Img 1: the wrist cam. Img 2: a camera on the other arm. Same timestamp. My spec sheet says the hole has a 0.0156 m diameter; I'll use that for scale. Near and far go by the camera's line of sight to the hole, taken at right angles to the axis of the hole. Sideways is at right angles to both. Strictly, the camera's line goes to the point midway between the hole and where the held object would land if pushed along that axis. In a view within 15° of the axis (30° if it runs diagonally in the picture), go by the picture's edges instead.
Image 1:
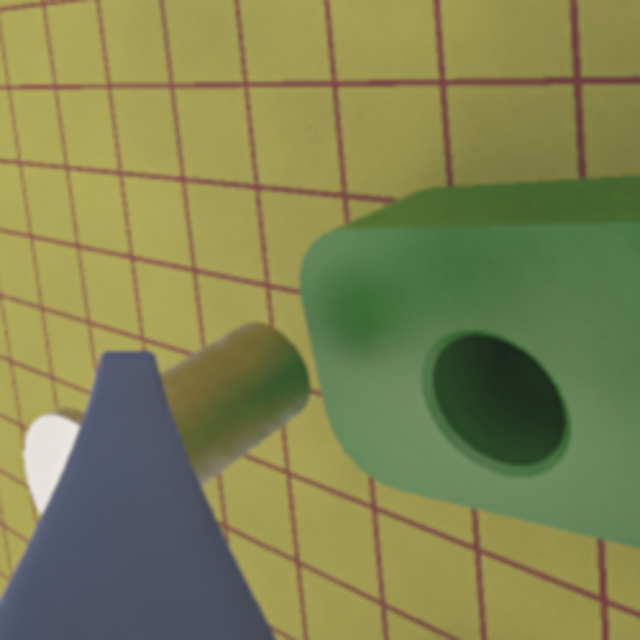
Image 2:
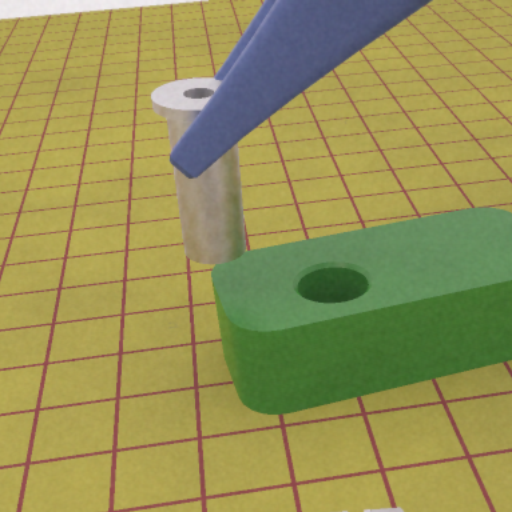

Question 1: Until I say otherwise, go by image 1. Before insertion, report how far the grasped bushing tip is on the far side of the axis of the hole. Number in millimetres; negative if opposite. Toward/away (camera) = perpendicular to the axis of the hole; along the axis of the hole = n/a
16.8
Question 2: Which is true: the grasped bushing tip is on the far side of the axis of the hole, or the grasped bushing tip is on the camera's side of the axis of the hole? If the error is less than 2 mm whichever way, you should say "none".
Far side
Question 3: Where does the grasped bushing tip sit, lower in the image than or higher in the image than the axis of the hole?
Higher
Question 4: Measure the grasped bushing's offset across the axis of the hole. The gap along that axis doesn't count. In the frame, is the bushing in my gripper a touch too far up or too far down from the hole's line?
up
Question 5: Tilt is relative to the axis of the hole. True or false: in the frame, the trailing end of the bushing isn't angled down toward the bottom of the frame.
False
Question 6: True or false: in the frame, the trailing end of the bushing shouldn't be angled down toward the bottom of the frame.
True
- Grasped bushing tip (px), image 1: (267, 370)
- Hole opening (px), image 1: (491, 403)
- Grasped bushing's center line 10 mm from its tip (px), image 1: (217, 403)
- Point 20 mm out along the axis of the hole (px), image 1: (397, 483)
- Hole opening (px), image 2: (332, 281)
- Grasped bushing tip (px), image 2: (215, 248)
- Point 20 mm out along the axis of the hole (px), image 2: (328, 196)
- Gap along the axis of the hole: 10.2 mm
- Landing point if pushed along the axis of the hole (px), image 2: (221, 290)
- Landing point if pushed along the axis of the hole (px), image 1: (316, 341)
